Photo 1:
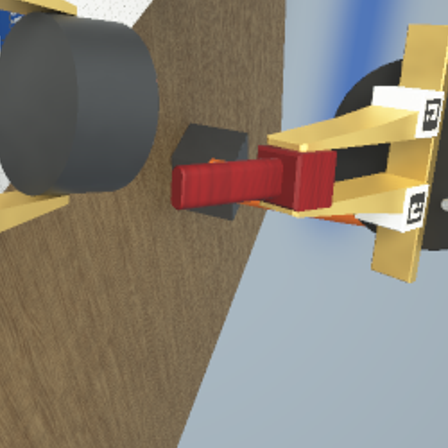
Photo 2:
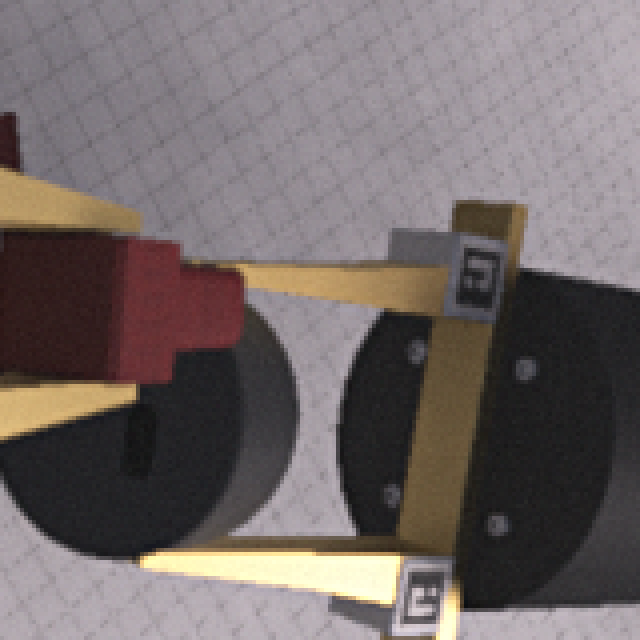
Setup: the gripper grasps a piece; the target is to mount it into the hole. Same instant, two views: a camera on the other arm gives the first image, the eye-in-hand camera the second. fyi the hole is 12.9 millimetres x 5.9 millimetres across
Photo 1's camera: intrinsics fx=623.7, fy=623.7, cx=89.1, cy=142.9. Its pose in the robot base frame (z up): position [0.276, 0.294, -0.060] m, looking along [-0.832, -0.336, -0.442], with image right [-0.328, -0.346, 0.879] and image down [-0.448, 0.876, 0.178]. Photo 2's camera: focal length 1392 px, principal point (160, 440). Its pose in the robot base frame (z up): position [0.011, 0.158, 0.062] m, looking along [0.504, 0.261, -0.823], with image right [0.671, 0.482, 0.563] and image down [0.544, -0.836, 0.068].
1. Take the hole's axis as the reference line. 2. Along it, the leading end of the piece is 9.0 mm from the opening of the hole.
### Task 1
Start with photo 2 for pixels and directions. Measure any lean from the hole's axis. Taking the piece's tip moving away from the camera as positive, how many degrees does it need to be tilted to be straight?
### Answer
-2°
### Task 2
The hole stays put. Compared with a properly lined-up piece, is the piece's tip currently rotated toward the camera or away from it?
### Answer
The tip is rotated 2° away from the camera.
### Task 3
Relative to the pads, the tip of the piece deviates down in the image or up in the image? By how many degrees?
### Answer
0°
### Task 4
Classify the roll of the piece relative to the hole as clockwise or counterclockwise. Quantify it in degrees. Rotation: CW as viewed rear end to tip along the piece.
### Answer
counterclockwise, 3°
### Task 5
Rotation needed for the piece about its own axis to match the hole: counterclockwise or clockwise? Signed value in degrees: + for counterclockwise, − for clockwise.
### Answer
-3
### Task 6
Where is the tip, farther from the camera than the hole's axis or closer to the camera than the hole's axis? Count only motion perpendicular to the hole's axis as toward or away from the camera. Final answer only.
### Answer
closer
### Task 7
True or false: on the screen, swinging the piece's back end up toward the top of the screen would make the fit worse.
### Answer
False
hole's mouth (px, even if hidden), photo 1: (119, 95)
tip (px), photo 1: (176, 187)
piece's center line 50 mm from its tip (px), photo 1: (298, 175)
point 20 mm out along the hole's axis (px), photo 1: (172, 98)
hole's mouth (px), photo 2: (138, 441)
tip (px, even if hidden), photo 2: (228, 306)
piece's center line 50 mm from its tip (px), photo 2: (80, 305)
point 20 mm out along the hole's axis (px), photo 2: (80, 445)
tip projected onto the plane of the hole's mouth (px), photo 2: (250, 309)
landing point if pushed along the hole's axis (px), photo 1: (151, 189)
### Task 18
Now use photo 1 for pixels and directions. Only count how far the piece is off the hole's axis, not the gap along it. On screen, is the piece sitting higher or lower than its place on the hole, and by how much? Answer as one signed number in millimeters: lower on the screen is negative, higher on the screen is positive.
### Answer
-26.2 mm
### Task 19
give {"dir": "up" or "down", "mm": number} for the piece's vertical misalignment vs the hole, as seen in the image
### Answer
{"dir": "down", "mm": 26.2}
